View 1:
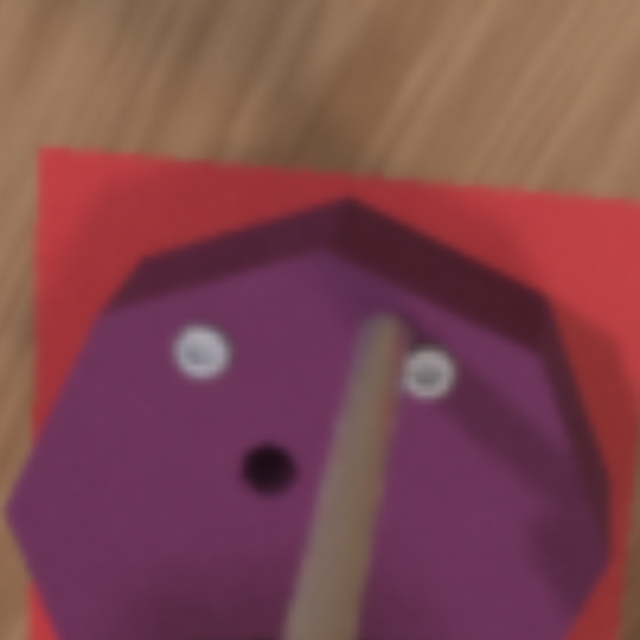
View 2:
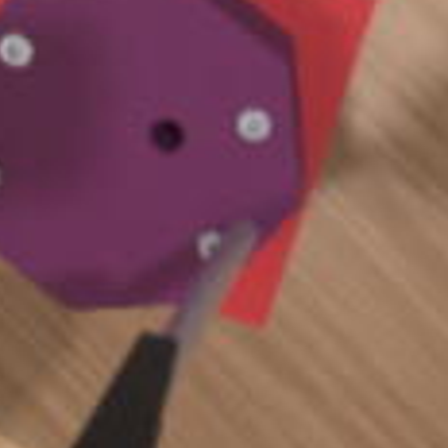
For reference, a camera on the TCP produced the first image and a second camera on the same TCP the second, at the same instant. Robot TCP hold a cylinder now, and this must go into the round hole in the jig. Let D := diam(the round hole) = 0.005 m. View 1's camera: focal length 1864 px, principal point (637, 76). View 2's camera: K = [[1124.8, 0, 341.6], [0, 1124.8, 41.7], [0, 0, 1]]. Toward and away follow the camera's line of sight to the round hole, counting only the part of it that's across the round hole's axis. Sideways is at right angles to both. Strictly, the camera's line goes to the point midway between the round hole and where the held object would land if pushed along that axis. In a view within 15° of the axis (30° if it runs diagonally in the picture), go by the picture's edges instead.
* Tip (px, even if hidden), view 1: (385, 336)
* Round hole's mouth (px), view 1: (268, 472)
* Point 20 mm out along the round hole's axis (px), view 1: (220, 583)
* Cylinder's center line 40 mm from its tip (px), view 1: (322, 625)
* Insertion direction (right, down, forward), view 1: [0.00, -0.24, 0.97]
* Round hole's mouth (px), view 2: (166, 137)
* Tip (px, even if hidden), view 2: (242, 230)
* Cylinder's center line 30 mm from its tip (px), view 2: (185, 330)
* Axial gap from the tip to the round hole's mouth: 1.4 mm
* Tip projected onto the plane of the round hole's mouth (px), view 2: (243, 226)
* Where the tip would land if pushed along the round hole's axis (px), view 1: (387, 330)

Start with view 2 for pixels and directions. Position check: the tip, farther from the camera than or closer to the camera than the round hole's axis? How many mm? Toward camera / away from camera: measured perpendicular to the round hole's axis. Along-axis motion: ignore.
Farther, 9.3 mm

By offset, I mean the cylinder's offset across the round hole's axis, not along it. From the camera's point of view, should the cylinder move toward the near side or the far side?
Toward the near side.

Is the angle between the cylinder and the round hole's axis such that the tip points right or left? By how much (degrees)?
Right, 7.1°
